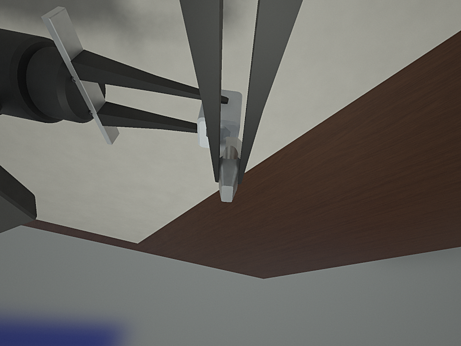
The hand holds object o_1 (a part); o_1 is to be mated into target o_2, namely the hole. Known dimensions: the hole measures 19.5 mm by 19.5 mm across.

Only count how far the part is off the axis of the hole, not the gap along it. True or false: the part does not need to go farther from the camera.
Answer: False
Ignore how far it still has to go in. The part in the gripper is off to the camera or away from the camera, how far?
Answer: To the camera, 3 mm.
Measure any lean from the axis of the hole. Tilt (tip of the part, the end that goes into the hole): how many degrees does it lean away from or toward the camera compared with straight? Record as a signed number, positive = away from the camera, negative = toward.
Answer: 6°
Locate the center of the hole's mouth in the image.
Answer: [218, 133]
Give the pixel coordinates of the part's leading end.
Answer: [231, 146]
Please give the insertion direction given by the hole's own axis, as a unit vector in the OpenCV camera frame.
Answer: [0.08, -0.82, 0.57]
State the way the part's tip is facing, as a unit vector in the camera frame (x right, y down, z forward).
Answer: [0.07, -0.75, 0.65]
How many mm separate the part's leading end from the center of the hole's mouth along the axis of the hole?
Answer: 14 mm
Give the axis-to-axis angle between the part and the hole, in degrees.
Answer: 6°
